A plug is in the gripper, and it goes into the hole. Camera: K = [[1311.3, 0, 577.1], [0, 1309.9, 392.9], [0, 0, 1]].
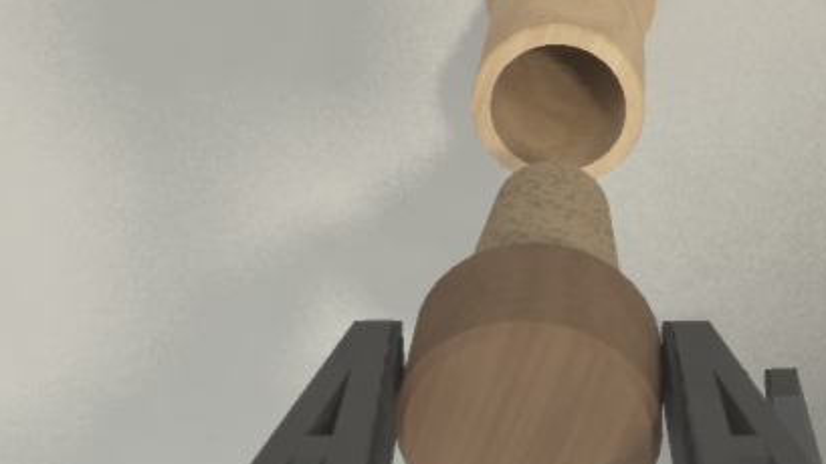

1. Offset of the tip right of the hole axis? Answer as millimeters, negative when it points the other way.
0.7
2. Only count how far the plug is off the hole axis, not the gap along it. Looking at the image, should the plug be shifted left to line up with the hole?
Yes
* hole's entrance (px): (558, 109)
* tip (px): (551, 213)
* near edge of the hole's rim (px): (565, 44)
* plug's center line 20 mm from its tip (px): (542, 304)
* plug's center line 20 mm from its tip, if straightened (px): (542, 304)
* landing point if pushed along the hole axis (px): (563, 107)
